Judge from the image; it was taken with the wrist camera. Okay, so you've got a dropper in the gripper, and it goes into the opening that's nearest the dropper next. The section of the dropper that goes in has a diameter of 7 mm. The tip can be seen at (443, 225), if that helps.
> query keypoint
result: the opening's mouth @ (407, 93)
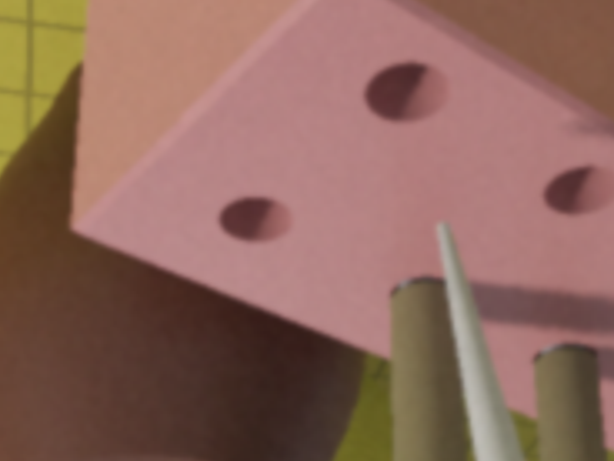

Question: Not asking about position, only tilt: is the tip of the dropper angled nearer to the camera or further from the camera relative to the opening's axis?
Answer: nearer
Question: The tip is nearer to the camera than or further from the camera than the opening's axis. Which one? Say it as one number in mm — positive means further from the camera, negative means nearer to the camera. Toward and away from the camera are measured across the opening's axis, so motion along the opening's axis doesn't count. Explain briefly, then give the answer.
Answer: Tip at (443, 225), opening at (407, 93)
Gap along the axis ≈ 15.8 mm
Pushed straight in, it lands at (437, 110)
Its miss has a component of 19.6 px further from the camera
Scale that way ≈ 6.03 px/mm
Offset = 19.6 / 6.03 = 3.3 mm
So: 3.3
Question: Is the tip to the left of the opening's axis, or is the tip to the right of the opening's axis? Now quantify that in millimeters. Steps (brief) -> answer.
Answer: Tip at (443, 225), opening at (407, 93)
Gap along the axis ≈ 15.8 mm
Pushed straight in, it lands at (437, 110)
Its miss has a component of 29.7 px to the right
Scale that way ≈ 8.84 px/mm
Offset = 29.7 / 8.84 = 3.4 mm
So: right, 3.4 mm
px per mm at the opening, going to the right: 8.9
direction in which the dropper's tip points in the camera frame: [-0.16, -0.93, 0.33]
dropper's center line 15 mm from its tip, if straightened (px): (449, 343)
